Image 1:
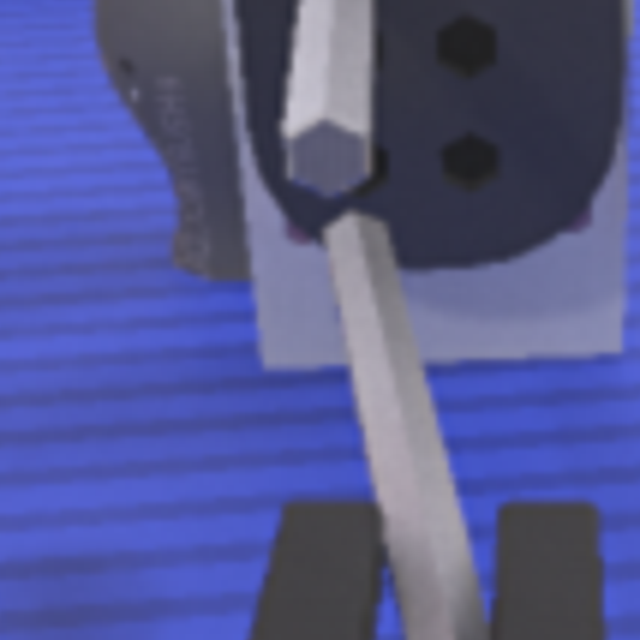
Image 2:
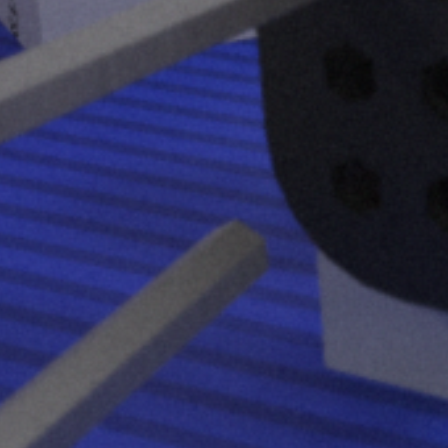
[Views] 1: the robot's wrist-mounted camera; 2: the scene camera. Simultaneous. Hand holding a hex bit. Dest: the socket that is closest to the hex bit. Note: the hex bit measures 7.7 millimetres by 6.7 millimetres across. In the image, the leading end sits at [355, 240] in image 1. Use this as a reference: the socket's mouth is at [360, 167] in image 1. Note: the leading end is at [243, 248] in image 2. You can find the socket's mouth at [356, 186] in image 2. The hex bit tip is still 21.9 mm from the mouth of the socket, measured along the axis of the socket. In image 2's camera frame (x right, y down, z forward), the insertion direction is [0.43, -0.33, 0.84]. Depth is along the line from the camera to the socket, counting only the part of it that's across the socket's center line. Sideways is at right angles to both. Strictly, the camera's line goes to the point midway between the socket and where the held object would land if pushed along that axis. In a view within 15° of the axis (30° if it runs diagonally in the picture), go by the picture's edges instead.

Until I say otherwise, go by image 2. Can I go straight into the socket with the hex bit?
No. Swing the hex bit's rear end 6° toward the top of the picture and 4° away from the viewer, pivoting on its leading end. Shift the hex bit 0.8 mm toward the bottom of the picture. Then push it straight in.
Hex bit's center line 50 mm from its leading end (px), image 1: [417, 514]
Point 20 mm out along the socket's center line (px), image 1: [357, 240]
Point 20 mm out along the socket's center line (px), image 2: [255, 249]
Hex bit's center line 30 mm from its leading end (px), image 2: [84, 384]
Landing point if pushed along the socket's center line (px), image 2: [354, 179]
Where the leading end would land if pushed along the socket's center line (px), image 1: [358, 161]
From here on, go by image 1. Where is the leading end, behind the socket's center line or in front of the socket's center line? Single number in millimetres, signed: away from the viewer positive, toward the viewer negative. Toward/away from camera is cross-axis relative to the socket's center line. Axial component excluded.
-0.9
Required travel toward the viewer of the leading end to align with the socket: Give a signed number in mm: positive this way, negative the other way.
-0.9
